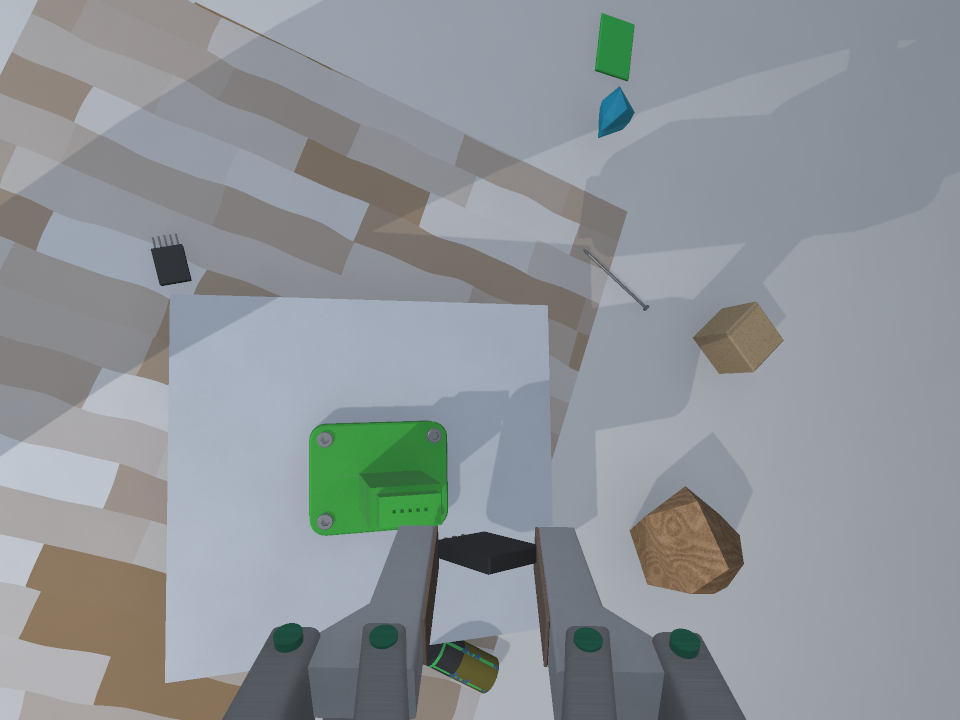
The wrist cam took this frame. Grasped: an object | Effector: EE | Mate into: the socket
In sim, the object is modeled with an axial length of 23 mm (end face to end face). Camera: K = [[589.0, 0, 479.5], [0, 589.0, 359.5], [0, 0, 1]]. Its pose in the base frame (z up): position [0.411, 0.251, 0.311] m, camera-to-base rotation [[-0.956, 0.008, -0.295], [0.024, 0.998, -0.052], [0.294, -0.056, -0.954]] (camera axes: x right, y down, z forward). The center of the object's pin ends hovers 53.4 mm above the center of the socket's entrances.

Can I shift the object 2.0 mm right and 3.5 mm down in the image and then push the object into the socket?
Not yet. Swing the object's tail end 23° left, pivoting on its tip. Then make that move, and slide it straight in.

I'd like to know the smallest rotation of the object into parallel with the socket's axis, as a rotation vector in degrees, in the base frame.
[0, 23, 0]

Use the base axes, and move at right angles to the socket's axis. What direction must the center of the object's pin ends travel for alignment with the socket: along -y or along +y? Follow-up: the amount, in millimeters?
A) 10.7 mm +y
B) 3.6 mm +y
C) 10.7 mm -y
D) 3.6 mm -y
B

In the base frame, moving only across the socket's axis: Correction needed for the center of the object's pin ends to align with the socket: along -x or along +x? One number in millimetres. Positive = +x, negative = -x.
-1.9

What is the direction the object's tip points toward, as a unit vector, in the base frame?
[0.39, 0.00, -0.92]
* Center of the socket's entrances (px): (410, 510)
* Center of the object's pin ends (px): (444, 539)
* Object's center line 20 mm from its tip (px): (503, 556)
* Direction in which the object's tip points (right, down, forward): [-0.64, 0.06, 0.76]
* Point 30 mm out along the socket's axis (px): (431, 531)
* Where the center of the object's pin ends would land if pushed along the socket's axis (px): (404, 499)
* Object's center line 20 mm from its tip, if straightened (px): (468, 563)
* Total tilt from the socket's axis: 23°
